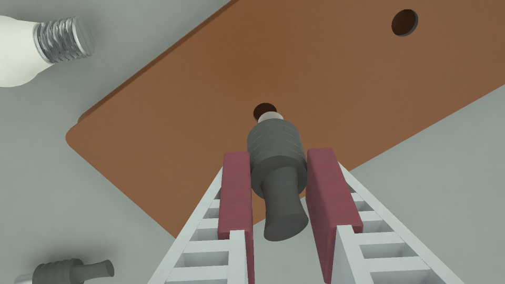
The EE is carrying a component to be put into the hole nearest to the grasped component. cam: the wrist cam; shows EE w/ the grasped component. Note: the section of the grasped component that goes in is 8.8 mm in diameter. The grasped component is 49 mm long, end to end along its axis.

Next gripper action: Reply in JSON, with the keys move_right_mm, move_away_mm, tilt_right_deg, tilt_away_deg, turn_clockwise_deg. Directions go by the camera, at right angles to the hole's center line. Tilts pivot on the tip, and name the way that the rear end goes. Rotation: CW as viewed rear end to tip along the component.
{"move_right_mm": -1.4, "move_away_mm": 5.0, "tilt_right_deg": 2, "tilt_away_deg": -1, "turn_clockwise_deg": 0}
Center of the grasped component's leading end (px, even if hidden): (270, 122)
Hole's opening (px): (265, 113)
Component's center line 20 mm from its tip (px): (275, 155)
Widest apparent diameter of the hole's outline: 24 px
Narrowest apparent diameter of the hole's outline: 21 px
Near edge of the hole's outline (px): (263, 102)

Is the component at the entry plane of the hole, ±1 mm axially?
No
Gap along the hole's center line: 17.9 mm
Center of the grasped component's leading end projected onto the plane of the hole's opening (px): (266, 101)
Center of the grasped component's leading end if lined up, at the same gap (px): (269, 136)
